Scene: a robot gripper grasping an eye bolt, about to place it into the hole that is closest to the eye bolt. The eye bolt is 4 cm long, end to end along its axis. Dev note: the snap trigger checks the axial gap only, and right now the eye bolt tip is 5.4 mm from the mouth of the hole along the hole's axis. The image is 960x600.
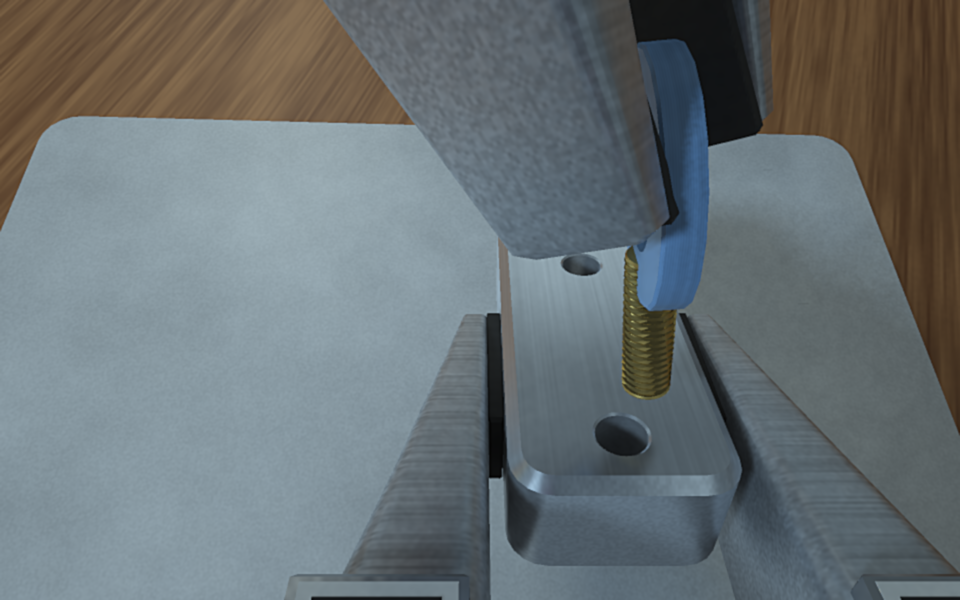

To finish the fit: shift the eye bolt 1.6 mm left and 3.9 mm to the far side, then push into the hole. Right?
Not yet. That move goes the wrong way. Tilt the eye bolt's tail end 6 degrees right, pivoting on its leading end. Shift the eye bolt 1.6 mm left and 3.9 mm to the near side. Then slide it straight in.
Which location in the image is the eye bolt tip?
[645, 384]
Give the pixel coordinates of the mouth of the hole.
[621, 433]
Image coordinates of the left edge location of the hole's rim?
[595, 427]
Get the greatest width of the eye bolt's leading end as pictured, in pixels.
49
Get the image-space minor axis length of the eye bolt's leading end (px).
31
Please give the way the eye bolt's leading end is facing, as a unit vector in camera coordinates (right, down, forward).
[0.11, 0.82, 0.56]
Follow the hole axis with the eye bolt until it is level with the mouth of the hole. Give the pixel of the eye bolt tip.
[639, 415]
